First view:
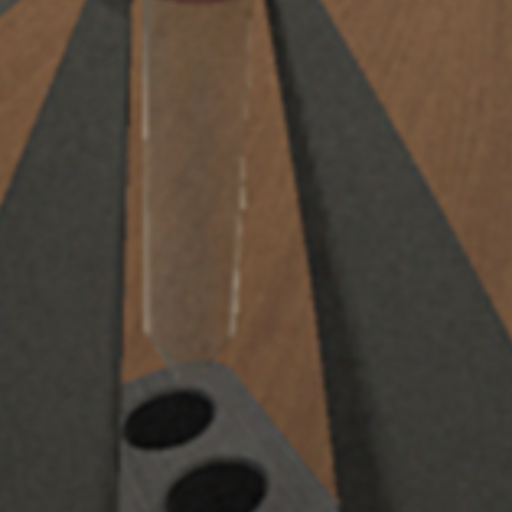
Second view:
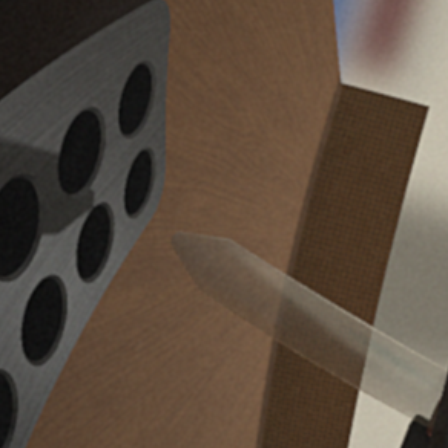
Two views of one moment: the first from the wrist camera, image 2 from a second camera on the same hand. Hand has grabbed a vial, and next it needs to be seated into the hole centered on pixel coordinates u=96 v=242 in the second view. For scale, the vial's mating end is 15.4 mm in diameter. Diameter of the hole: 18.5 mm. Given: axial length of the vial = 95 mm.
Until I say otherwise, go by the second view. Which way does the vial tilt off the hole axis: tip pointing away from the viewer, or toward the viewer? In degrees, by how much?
3.9° away
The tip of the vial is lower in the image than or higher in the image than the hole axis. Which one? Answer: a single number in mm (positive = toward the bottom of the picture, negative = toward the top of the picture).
-6
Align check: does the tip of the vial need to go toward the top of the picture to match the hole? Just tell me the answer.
no
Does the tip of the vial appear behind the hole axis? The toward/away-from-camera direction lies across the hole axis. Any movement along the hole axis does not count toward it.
yes
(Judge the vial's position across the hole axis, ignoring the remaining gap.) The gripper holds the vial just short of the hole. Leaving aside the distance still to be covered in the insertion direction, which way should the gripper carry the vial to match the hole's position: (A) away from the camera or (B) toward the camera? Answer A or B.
B
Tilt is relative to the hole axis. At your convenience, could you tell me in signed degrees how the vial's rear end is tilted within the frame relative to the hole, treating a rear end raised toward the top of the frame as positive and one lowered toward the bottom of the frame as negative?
-17.7°
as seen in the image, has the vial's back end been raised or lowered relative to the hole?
it's been lowered.
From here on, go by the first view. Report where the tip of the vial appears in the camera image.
(188, 377)
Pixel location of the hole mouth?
(213, 492)
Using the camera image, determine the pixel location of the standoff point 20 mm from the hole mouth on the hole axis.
(188, 409)
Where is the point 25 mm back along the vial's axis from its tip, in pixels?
(191, 277)
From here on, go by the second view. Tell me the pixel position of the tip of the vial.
(174, 237)
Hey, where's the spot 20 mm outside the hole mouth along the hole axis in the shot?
(164, 261)
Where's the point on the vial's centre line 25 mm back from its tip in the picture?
(250, 287)
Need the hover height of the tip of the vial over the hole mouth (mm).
17
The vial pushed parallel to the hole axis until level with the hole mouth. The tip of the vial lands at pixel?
(119, 223)
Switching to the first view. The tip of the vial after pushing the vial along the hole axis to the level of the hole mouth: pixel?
(209, 446)
